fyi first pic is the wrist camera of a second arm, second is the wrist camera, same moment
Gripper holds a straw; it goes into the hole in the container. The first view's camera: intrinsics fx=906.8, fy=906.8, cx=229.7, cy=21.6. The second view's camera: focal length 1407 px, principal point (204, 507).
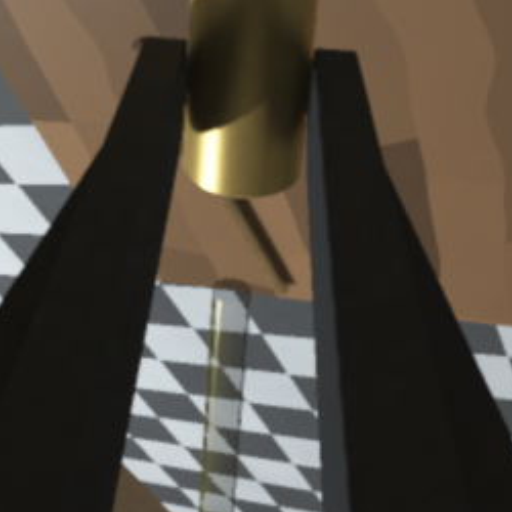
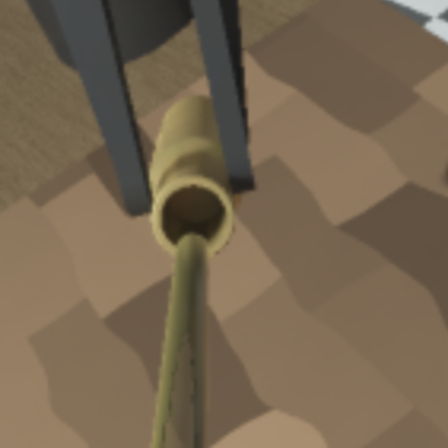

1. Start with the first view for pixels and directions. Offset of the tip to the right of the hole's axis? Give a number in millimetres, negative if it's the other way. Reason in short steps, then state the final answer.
Tip at (231, 290), hole at (242, 167)
Gap along the axis ≈ 20.3 mm
Pushed straight in, it lands at (240, 161)
Its miss has a component of 2.2 px to the left
Scale that way ≈ 7.92 px/mm
Offset = 2.2 / 7.92 = 0.3 mm
Final answer: -0.3

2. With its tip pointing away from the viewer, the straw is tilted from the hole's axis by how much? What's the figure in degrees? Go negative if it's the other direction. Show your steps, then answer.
Tip at (231, 290)
30 mm back along its center line: (220, 454)
If it were straight, that would be at (220, 453)
The difference has a component of 0.8 px toward the viewer
At about 5.56 px/mm, that's 0.8 / 5.56 = 0.1 mm
Its back end leans asin(0.1 / 30) = 0° that way
Final answer: 0

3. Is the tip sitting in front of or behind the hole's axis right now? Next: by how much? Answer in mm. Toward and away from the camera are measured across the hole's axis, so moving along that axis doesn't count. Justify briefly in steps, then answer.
Tip at (231, 290), hole at (242, 167)
Gap along the axis ≈ 20.3 mm
Pushed straight in, it lands at (240, 161)
Its miss has a component of 5.9 px away from the viewer
Scale that way ≈ 4.19 px/mm
Offset = 5.9 / 4.19 = 1.4 mm
Final answer: behind, 1.4 mm
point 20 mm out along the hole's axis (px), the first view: (233, 295)
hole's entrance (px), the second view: (193, 219)
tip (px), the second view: (192, 250)
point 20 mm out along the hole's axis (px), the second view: (192, 241)
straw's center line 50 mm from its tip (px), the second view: (187, 327)
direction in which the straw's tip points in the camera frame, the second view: [0.01, -0.37, 0.93]
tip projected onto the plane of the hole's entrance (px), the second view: (193, 227)
